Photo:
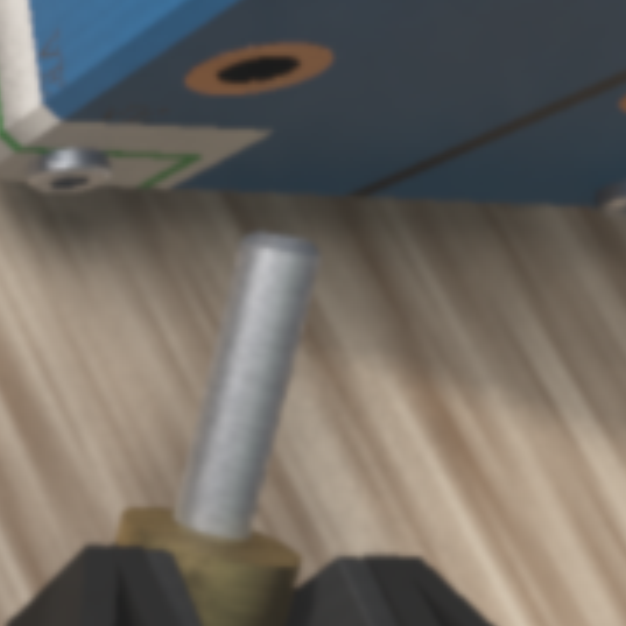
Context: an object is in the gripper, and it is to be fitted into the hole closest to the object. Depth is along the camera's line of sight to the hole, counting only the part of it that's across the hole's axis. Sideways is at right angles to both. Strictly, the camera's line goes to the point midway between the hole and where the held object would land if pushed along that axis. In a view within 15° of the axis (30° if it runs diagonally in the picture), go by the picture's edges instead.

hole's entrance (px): [257, 69]
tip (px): [283, 237]
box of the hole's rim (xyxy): [215, 54, 300, 83]
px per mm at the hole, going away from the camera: 6.0
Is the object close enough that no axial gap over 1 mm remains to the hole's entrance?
no
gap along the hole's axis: 11 mm
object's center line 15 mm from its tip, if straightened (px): [329, 502]
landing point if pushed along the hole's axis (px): [253, 67]
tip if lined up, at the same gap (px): [287, 239]
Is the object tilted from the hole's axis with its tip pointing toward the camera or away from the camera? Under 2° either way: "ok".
toward
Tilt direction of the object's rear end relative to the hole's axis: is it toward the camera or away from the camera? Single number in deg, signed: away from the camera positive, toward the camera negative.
20
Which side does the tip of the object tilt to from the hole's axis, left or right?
right
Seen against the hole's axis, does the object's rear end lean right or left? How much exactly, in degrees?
20° left
